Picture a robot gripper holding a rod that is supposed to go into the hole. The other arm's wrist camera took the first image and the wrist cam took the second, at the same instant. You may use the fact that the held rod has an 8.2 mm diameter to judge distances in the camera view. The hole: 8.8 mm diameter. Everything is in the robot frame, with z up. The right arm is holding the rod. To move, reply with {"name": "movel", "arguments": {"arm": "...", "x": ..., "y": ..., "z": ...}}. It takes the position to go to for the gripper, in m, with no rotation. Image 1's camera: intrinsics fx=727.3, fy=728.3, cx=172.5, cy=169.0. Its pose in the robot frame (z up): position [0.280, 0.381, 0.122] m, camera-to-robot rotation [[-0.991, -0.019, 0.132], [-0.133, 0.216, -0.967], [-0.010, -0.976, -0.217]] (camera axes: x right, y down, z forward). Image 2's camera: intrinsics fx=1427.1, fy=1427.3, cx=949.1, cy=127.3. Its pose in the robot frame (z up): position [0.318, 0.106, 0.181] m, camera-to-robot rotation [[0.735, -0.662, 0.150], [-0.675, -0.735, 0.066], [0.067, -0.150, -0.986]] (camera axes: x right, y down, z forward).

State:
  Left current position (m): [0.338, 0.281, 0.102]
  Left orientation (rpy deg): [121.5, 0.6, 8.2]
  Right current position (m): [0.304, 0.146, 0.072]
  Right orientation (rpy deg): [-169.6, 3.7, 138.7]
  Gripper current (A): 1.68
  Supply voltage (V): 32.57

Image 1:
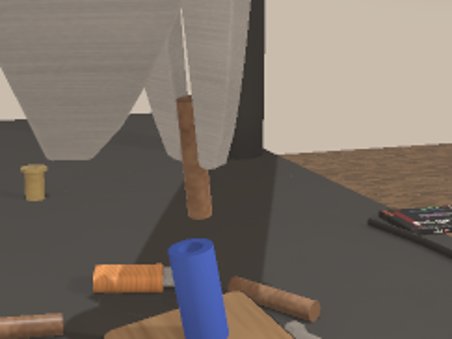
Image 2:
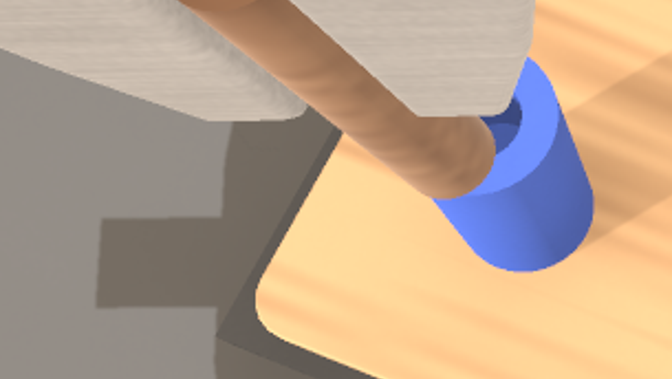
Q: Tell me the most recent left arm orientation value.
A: [121.5, 0.6, 8.2]

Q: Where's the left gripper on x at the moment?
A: 0.338 m
